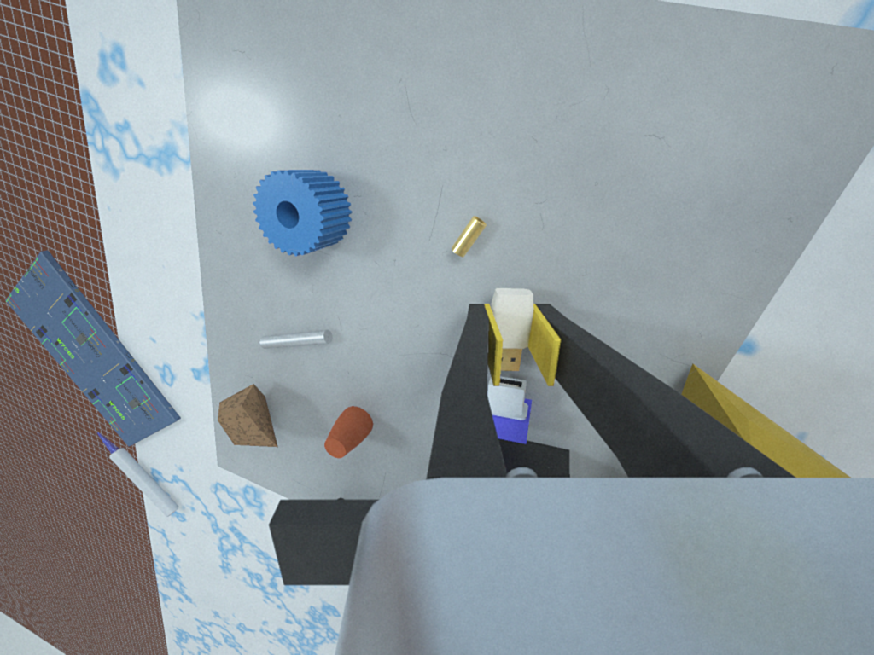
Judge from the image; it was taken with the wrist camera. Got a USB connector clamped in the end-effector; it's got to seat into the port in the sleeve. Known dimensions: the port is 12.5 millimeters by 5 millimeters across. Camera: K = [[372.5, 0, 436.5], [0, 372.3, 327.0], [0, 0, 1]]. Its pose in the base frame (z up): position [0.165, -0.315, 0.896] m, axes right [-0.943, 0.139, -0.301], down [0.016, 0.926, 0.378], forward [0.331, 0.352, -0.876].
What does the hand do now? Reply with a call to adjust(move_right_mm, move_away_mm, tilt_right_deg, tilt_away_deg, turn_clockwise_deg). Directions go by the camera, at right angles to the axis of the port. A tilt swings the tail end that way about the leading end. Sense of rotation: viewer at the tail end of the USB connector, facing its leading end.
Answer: adjust(1.9, 0.0, -2, 1, 18)

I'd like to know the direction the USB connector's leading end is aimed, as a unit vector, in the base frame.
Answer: [0.18, 0.98, -0.01]

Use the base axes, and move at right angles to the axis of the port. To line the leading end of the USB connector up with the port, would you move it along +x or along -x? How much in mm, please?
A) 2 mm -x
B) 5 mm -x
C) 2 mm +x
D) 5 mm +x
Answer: A

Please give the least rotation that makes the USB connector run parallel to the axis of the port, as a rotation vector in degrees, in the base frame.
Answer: [0, 0, 2]

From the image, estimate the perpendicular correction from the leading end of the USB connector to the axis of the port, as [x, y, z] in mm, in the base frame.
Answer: [-1.8, 0.3, -0.1]

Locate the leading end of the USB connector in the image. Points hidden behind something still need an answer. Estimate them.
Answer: (504, 368)

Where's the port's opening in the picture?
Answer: (507, 382)

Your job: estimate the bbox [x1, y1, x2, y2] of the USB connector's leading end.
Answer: [490, 365, 519, 371]

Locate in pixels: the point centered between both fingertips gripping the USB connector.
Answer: (507, 323)

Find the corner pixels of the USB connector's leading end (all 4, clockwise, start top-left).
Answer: (490, 365), (517, 366), (519, 371), (491, 370)

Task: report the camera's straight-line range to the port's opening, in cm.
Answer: 16.9 cm

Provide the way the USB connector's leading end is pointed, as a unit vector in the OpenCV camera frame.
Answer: [-0.03, 0.91, 0.41]

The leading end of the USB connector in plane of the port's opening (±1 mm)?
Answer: No

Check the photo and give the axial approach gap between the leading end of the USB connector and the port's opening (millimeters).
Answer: 7

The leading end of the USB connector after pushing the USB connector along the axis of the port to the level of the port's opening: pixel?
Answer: (503, 381)
